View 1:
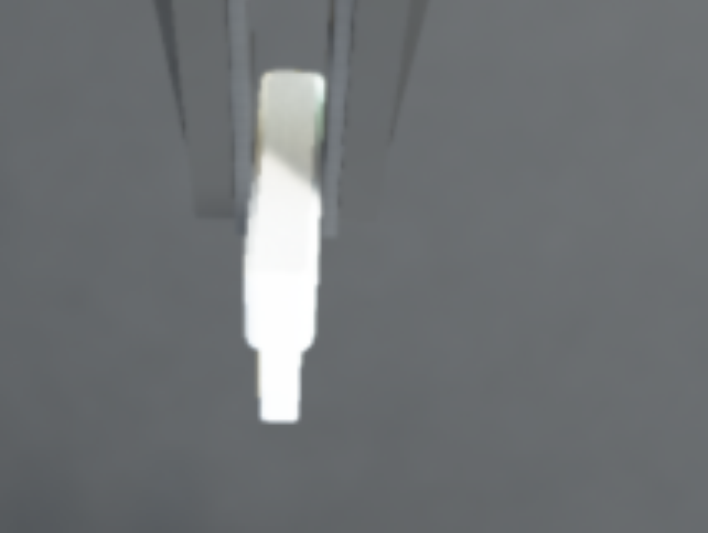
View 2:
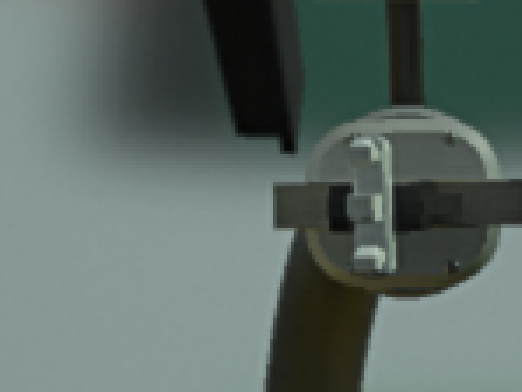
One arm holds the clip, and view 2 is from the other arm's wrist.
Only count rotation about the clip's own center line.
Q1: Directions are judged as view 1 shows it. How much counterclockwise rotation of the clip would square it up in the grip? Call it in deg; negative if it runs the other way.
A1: 2

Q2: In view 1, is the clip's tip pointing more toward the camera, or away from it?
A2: away

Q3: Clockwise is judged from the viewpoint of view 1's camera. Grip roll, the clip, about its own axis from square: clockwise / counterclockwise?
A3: clockwise

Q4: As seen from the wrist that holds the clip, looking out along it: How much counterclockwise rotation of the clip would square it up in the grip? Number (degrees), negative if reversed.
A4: 2

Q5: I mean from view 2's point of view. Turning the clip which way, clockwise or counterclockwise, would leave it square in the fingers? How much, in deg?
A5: clockwise, 2 deg
